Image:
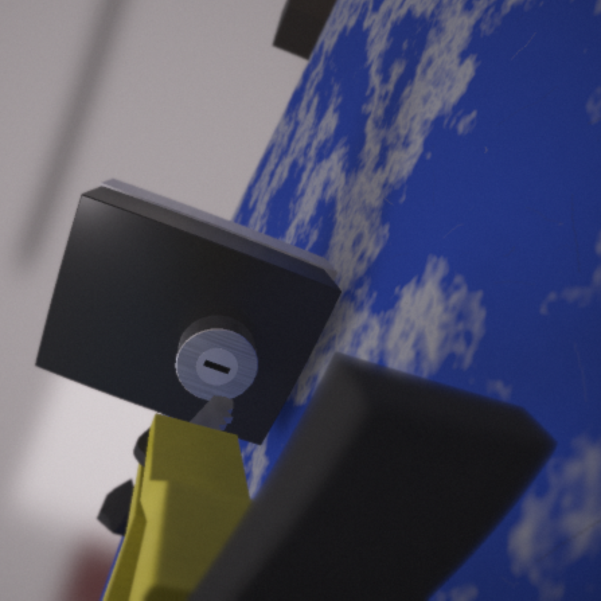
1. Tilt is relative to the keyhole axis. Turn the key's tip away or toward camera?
toward
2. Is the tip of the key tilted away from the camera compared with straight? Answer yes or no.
yes
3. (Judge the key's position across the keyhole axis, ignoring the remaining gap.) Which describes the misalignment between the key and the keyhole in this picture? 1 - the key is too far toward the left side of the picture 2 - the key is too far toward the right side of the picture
2
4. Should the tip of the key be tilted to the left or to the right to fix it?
The tip should be tilted to the left.
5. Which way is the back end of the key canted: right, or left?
It's canted left.
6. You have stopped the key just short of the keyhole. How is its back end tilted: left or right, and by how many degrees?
Left, 16°
